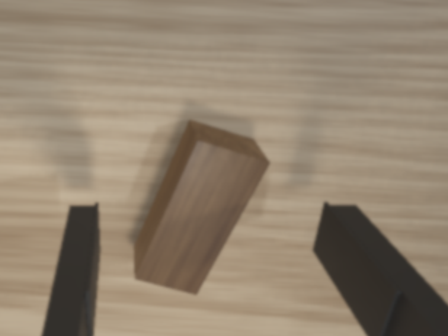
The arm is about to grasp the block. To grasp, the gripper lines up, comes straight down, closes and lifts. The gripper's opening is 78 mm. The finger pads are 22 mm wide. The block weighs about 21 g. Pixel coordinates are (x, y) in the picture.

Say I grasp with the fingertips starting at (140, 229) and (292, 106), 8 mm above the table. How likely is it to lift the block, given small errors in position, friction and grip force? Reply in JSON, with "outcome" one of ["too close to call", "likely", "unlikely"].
{"outcome": "unlikely"}
